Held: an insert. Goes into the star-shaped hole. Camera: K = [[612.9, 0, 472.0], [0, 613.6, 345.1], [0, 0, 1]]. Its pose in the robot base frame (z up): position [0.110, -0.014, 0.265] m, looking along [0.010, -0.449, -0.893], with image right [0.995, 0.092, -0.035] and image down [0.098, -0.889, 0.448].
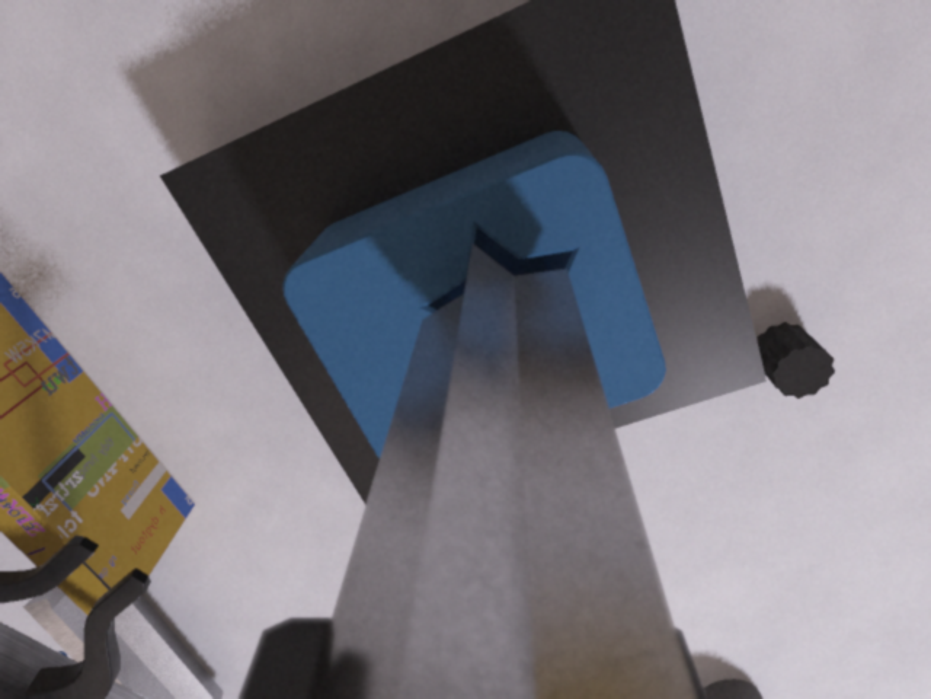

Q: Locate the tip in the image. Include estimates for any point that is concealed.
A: (501, 316)
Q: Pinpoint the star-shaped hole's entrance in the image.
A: (507, 302)
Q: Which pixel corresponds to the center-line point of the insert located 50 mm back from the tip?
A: (501, 430)
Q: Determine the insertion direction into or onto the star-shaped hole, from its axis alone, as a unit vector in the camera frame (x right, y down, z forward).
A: [0.04, -0.45, 0.89]
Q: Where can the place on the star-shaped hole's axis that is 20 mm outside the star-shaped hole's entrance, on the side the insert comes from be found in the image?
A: (508, 336)
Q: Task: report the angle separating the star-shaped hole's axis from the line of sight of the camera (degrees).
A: 23°
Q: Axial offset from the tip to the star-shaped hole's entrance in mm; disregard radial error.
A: 8.7 mm
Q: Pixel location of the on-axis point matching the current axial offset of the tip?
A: (508, 315)
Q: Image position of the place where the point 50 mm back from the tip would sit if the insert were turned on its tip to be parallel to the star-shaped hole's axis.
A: (503, 435)
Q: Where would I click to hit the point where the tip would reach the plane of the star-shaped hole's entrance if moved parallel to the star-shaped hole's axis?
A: (501, 302)
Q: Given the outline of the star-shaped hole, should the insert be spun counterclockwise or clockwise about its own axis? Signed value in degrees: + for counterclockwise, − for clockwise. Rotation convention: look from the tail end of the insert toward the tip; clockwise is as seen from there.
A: 1
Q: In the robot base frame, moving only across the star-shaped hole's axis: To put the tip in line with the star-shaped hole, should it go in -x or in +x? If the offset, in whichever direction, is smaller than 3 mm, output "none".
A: none
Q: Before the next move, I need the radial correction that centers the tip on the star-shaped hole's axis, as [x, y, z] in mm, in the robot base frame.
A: [1.5, 0.3, 0.0]
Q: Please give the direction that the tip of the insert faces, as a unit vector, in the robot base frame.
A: [0.01, -0.02, -1.00]
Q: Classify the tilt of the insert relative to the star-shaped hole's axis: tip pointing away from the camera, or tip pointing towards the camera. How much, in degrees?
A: away, 1°
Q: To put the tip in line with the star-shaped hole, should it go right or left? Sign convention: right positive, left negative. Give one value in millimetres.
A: 1.6
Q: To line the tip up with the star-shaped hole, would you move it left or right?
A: right
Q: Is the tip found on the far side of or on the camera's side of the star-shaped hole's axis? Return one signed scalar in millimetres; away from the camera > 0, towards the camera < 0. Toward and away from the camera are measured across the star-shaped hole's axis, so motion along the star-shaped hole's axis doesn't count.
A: 0.1
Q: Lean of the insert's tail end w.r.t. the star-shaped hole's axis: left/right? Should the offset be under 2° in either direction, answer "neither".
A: neither
